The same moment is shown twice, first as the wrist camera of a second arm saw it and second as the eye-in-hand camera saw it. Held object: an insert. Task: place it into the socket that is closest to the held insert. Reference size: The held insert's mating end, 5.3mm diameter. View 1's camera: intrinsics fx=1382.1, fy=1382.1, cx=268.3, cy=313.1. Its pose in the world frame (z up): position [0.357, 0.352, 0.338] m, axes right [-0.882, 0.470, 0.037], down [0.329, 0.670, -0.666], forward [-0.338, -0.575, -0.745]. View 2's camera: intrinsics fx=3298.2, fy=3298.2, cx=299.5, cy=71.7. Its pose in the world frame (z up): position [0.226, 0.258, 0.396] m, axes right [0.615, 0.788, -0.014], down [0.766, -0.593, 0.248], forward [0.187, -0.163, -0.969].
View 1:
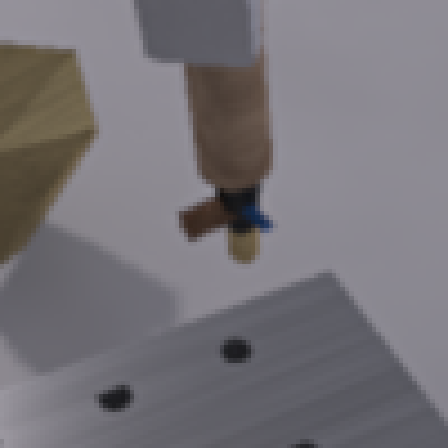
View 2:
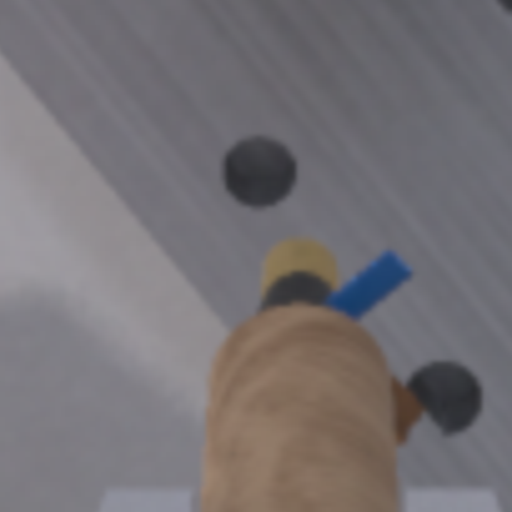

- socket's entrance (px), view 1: (236, 351)
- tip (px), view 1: (245, 256)
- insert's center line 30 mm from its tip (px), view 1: (230, 116)
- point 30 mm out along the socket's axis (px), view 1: (239, 235)
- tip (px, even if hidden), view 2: (300, 262)
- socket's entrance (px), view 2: (259, 172)
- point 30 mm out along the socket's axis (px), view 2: (248, 289)
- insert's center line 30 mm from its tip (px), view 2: (300, 453)
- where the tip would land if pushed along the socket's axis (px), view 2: (305, 151)
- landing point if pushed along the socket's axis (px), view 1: (241, 367)
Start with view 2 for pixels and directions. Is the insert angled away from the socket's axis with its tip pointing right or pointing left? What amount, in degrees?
left, 1 deg
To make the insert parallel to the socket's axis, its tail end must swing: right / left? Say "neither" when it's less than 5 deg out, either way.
neither
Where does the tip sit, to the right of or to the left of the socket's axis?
right
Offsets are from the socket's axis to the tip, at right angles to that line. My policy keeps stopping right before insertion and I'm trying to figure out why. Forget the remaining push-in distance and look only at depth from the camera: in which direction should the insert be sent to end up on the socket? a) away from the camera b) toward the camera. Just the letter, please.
a
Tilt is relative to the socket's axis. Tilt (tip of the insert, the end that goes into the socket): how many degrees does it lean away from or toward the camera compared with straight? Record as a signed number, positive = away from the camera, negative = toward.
-6°
